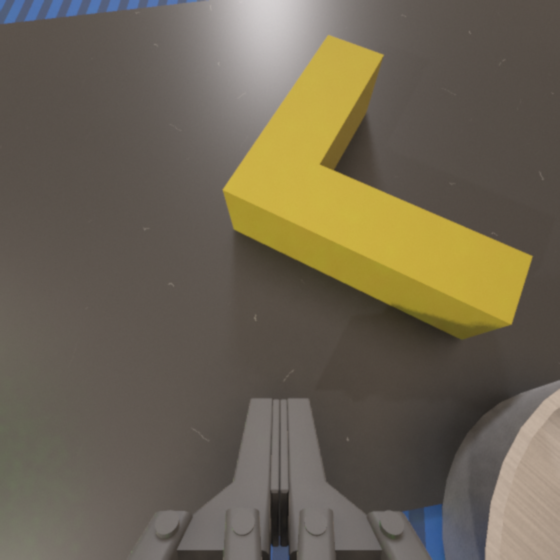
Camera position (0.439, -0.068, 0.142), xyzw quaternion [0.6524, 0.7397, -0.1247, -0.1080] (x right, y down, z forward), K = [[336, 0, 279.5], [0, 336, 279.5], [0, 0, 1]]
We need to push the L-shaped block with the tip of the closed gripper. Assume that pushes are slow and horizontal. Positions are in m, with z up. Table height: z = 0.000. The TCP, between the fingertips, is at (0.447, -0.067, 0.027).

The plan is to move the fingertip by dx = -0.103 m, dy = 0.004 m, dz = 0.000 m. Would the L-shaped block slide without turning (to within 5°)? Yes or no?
No
